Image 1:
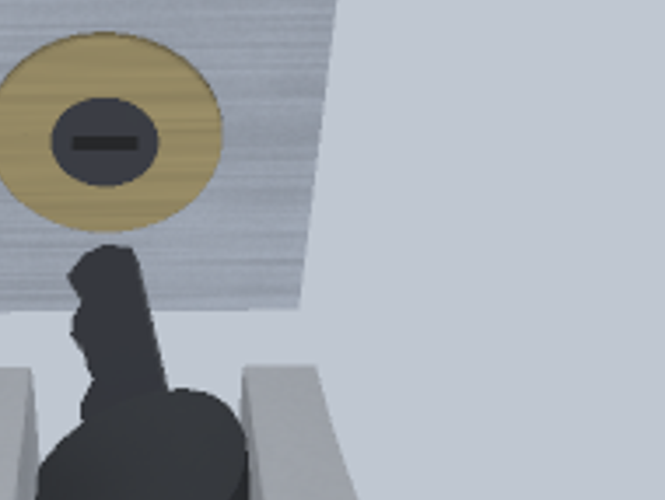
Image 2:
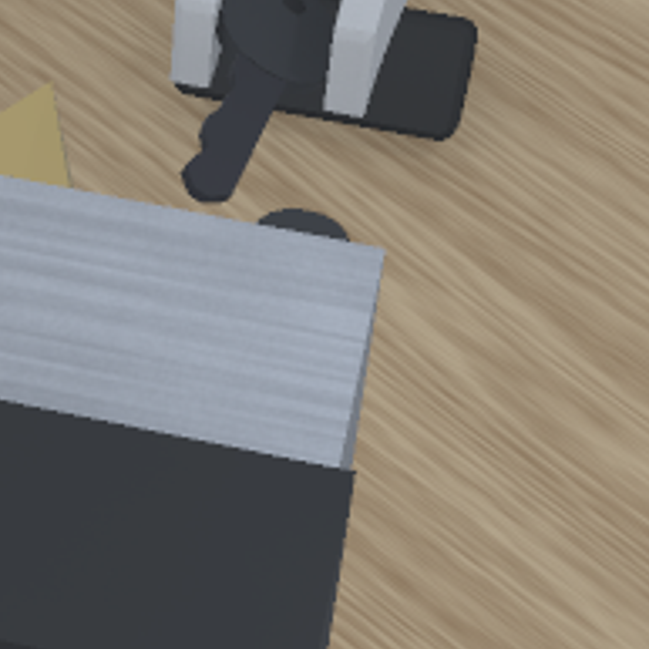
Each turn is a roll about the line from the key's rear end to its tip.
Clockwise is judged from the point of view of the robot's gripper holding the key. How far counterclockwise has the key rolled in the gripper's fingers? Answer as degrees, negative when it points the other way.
23
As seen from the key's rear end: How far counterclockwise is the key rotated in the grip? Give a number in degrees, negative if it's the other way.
23
